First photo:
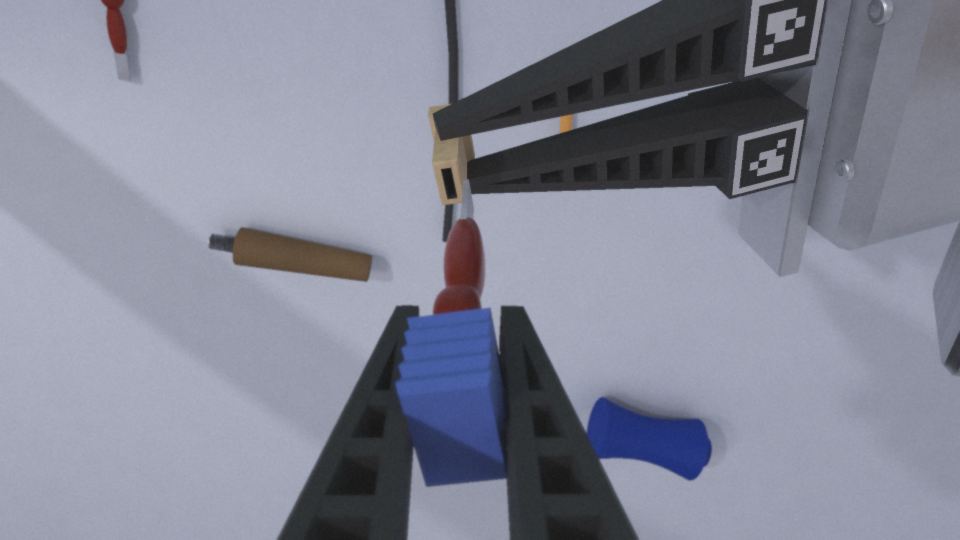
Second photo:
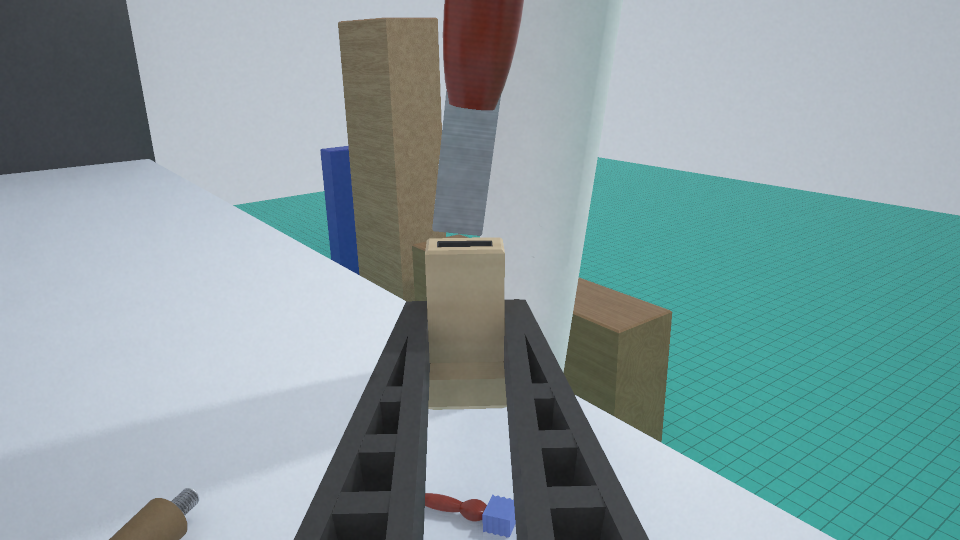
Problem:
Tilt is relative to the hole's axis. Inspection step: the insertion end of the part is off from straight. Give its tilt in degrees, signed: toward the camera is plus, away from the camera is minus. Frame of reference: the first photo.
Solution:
-7°

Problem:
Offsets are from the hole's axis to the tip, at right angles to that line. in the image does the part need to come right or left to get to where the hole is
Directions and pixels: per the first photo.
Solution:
left

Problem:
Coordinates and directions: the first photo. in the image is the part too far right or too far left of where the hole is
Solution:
too far right

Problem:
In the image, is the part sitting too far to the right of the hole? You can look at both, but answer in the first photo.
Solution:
Yes

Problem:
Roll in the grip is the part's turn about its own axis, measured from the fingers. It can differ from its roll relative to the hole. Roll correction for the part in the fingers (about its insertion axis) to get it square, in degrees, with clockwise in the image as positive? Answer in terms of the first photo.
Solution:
10°
